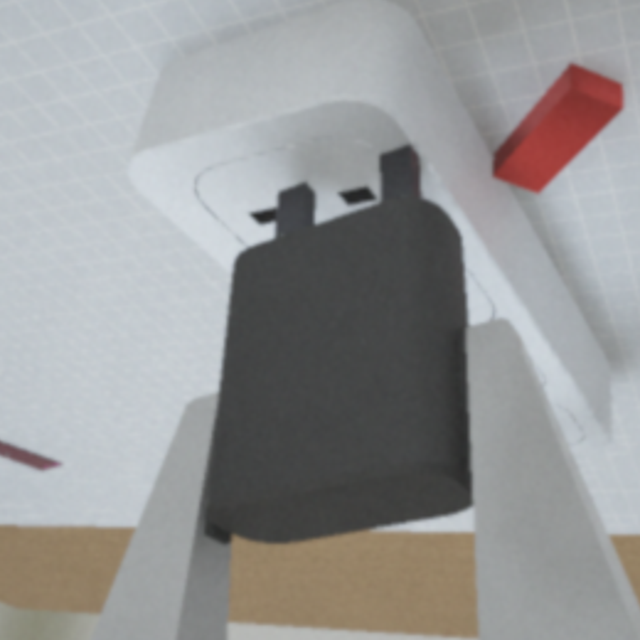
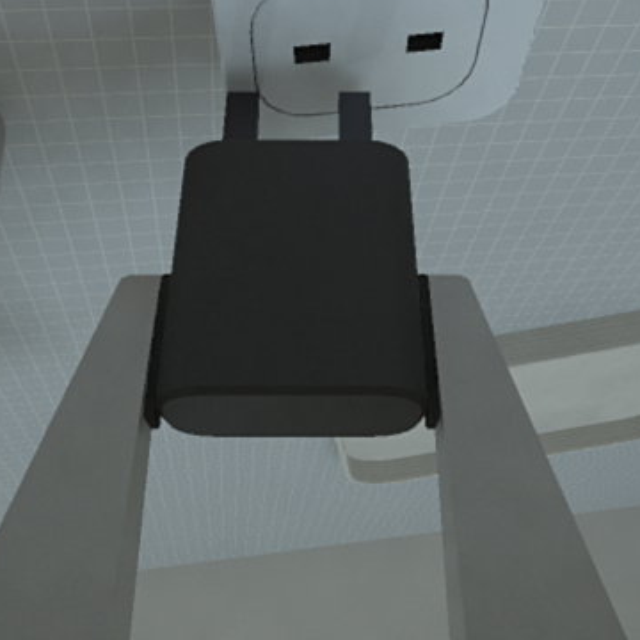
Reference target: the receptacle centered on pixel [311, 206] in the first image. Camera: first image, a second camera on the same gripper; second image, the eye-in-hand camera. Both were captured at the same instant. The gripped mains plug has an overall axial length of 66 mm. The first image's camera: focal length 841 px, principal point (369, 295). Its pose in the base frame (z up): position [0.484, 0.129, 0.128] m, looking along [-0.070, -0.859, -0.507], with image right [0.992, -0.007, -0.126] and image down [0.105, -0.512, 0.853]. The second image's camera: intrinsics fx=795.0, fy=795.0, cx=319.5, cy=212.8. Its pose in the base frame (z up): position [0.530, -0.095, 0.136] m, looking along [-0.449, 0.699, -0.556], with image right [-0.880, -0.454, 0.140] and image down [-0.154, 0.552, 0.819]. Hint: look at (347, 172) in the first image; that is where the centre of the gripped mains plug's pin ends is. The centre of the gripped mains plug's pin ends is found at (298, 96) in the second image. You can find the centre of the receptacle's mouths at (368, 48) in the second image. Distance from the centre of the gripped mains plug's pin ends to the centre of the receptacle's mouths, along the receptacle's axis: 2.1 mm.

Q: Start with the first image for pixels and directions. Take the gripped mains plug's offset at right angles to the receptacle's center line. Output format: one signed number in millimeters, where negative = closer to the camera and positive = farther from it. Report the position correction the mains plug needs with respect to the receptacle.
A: 15.8
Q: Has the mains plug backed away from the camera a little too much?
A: No
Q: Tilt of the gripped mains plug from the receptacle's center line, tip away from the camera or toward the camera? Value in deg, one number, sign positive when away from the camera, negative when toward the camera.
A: 5
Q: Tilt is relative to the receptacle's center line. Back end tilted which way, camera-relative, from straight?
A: Toward the camera.
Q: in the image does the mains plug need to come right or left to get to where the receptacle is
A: left
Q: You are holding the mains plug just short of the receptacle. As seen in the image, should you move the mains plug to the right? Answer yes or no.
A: No
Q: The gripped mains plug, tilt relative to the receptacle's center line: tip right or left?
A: left
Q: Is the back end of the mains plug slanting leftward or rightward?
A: It slants rightward.
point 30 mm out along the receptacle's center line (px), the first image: (285, 334)
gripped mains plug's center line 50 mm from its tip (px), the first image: (342, 412)
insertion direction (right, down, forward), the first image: [0.13, -0.85, 0.51]
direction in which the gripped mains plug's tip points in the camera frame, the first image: [0.00, -0.83, 0.56]
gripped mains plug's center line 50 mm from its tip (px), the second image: (294, 323)
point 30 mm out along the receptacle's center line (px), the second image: (399, 171)
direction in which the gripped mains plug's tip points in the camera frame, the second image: [0.00, -0.83, 0.56]
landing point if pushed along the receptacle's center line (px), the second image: (297, 88)
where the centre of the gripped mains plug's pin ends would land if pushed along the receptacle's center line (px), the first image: (348, 164)
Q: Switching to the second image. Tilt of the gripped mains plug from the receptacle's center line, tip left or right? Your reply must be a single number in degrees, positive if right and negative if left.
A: 8
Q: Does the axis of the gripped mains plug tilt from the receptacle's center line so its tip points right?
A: yes
